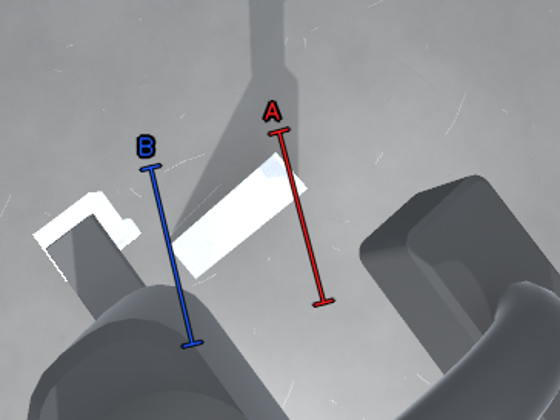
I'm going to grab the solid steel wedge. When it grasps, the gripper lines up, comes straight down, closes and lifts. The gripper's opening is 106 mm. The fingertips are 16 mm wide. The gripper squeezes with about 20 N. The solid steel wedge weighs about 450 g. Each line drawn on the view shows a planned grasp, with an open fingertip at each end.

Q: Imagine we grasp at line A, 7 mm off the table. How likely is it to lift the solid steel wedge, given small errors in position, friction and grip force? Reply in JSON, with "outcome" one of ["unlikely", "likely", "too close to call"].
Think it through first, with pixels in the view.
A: Open fingertips: (279, 131) and (323, 302)
Way in: clear.
The fingers overlap it by 42 mm from their tips.
Width at the pads: 25 mm
Once gripped, the pads press on it about 15° from head-on.
Weight: about 450 g
Center of mass: (249, 204), 28 mm horizontally from the middle of where it's gripped
The pads can hold that.
Answer: {"outcome": "likely"}
